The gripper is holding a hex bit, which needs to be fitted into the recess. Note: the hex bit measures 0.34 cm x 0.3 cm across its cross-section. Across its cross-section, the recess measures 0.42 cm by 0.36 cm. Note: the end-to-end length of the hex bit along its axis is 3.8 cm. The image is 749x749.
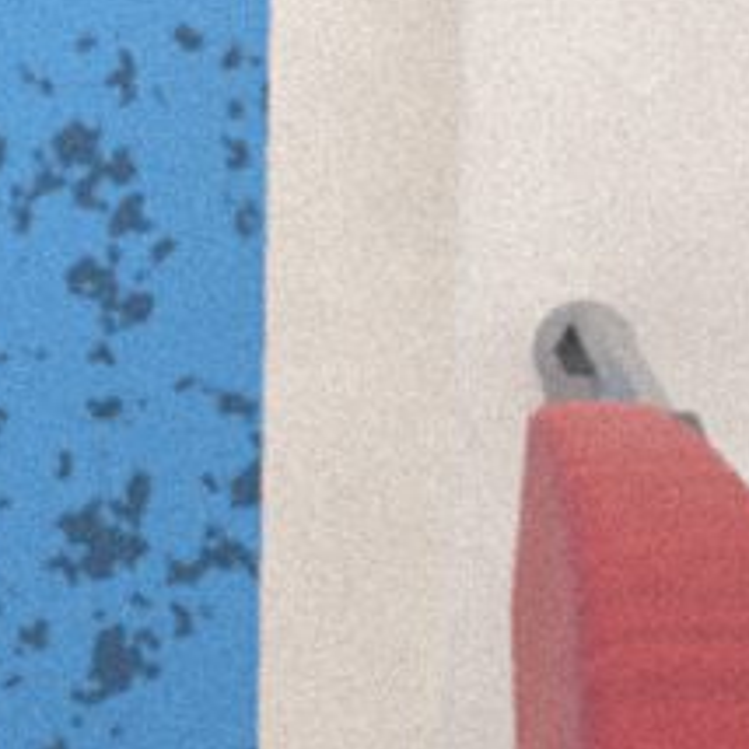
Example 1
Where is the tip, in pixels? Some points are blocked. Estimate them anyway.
(599, 326)
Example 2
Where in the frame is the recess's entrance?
(583, 350)
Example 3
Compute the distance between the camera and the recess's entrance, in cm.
10.3 cm
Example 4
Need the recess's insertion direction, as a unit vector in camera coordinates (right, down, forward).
[0.16, -0.08, 0.98]
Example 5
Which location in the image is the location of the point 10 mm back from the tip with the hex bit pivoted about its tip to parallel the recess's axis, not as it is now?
(603, 331)
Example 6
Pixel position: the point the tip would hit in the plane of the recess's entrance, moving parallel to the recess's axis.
(598, 325)
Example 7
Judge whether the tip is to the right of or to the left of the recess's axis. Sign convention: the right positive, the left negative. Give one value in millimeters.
1.0
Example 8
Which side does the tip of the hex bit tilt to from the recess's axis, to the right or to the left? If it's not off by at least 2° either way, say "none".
Left
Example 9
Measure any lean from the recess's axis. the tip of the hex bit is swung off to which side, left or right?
left
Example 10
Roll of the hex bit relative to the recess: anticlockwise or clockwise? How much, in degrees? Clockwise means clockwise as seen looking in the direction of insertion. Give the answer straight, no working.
0°
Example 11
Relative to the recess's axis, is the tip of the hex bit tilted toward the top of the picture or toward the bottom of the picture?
Up
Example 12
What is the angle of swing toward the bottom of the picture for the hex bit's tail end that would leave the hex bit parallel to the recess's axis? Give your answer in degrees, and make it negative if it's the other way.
-18
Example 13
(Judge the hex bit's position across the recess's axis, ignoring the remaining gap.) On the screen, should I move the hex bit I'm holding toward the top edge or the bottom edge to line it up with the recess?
bottom
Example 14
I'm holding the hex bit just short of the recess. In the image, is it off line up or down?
up
